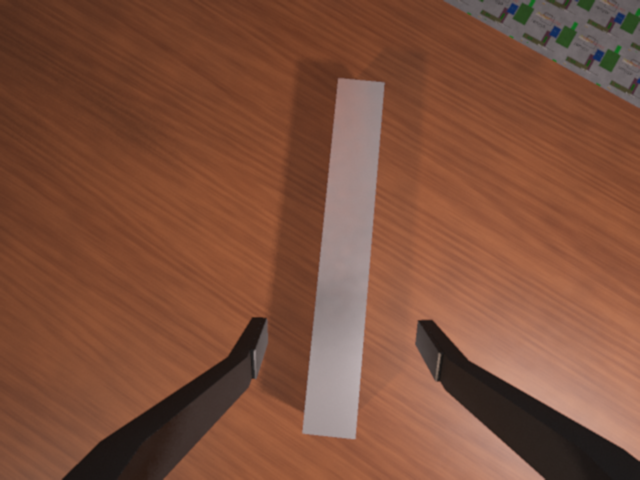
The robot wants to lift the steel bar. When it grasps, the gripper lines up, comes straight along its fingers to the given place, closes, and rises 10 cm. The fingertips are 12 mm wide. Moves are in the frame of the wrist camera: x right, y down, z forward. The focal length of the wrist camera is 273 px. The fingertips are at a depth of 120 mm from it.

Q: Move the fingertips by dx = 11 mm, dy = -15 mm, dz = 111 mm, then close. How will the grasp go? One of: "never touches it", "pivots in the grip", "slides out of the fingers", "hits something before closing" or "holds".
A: pivots in the grip

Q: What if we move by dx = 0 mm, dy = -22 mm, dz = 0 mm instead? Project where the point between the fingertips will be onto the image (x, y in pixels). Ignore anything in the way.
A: (341, 280)

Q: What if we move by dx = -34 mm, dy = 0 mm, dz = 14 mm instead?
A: (269, 321)

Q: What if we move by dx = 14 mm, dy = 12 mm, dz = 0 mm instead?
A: (373, 359)

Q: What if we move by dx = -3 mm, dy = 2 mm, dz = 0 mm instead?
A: (335, 336)

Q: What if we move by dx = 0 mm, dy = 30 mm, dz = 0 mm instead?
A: (341, 400)

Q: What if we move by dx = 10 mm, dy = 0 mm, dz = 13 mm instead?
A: (361, 321)

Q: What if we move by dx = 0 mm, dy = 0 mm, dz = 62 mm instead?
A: (334, 299)

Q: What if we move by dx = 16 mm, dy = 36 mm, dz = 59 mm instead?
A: (359, 356)
